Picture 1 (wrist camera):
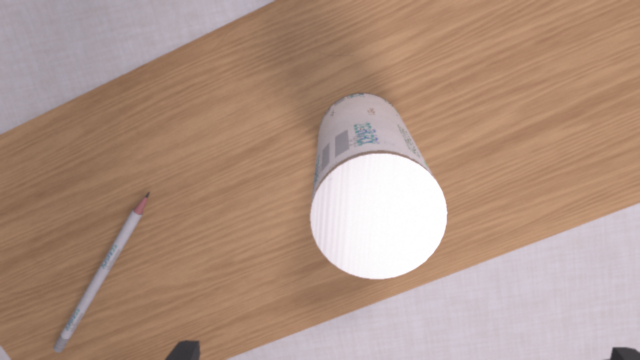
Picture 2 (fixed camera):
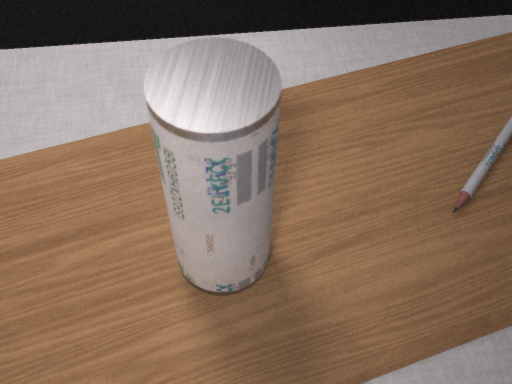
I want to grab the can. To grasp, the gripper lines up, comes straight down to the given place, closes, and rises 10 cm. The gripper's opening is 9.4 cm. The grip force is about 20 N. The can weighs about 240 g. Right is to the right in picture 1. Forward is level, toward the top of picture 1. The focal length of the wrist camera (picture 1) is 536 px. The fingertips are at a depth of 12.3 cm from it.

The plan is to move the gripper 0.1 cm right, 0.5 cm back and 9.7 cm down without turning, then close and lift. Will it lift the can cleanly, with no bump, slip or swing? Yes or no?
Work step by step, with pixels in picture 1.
Open fingertips: [259, 210] and [492, 212]
Their height above the table: 12.7 cm
Way in: clear.
The fingers overlap it by 0.7 cm from their tips.
Width at the pads: 5.2 cm
Once gripped, the pads press on it head-on.
Weight: about 240 g
Center of mass: [367, 166], 0.1 cm horizontally from the middle of where it's gripped
The pads can hold that.
Answer: Yes

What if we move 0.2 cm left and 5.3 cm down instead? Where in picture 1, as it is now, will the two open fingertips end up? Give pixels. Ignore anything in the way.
[231, 245] and [522, 249]

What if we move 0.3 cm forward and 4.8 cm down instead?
[234, 243] and [537, 247]
